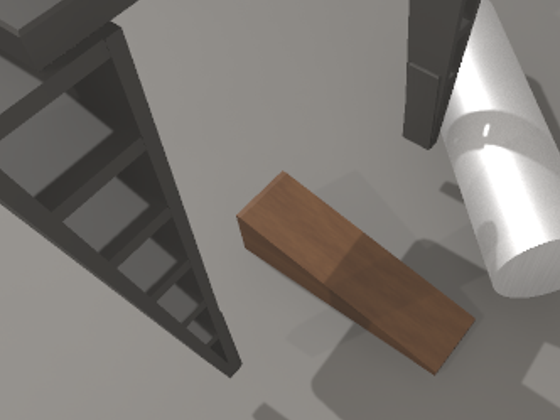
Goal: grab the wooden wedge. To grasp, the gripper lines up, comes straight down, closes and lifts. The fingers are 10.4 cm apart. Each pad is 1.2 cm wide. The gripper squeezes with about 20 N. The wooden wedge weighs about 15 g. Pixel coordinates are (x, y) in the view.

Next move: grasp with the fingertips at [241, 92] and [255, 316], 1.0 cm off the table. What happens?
A finger catches its edge, and pushes it aside.
